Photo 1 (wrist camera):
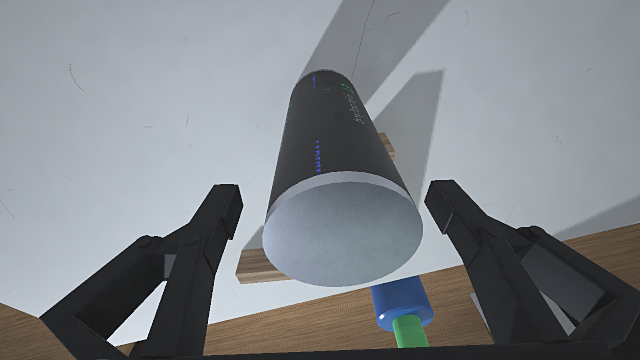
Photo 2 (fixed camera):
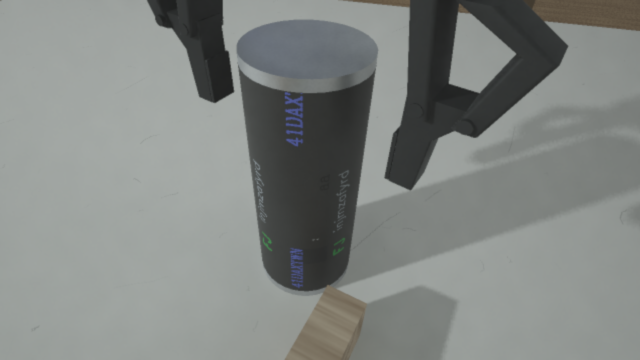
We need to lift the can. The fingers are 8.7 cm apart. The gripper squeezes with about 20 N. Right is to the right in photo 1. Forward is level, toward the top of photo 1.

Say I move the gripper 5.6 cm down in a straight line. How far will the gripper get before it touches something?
About 3.1 cm
